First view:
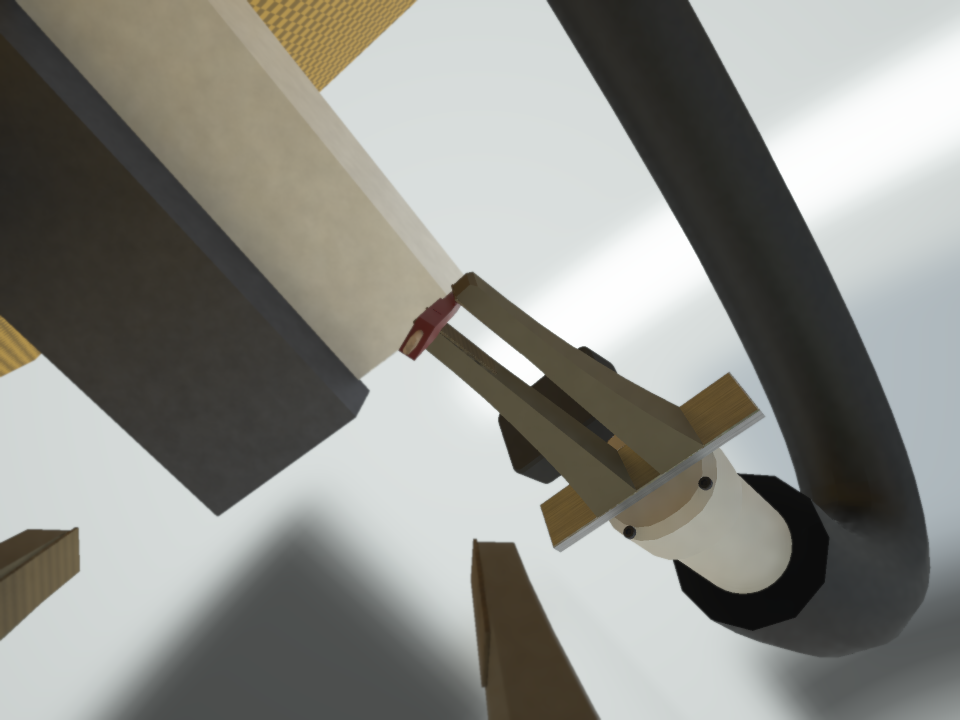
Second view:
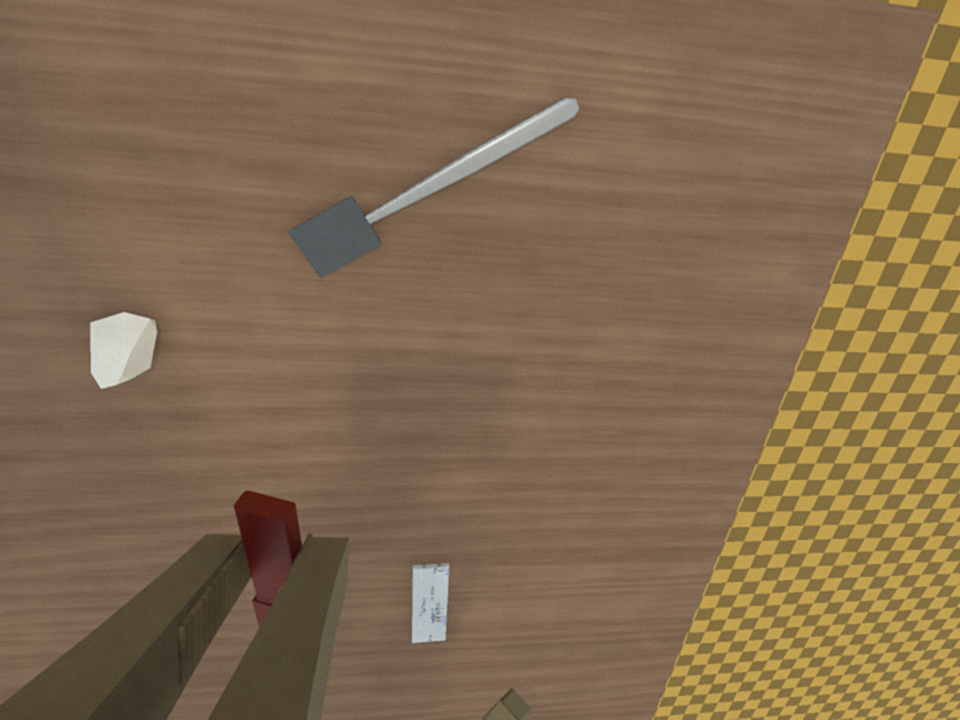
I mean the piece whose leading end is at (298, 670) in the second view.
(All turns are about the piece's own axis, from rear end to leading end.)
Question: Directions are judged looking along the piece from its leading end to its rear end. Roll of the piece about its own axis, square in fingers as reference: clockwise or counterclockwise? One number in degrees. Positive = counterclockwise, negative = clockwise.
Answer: +16.0
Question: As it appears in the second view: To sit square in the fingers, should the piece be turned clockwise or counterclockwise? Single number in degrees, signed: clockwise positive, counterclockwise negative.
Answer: -16.0
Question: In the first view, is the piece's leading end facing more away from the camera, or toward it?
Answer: toward
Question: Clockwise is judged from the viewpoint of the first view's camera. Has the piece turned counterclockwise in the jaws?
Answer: yes
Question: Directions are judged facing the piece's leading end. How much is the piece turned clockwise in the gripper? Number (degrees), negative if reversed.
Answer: -16.0
